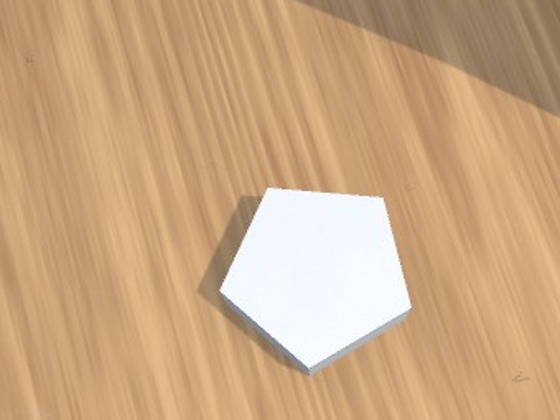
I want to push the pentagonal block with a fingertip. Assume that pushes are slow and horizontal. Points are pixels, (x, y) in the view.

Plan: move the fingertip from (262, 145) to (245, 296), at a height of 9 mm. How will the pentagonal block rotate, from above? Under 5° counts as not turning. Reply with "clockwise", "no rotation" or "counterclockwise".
counterclockwise
